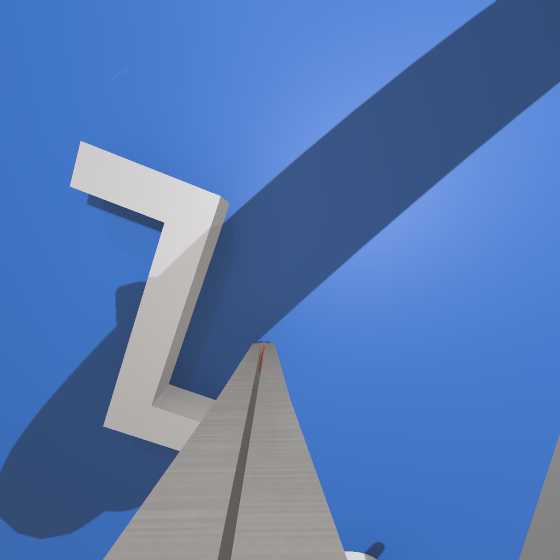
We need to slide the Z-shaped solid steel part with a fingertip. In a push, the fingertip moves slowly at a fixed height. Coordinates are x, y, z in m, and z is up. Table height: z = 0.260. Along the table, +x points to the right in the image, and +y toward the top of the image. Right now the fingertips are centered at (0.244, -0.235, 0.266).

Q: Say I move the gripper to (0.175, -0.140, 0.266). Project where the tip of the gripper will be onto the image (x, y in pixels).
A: (137, 186)

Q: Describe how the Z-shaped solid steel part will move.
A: It slides, and turns counterclockwise by about 25° (seen from above).
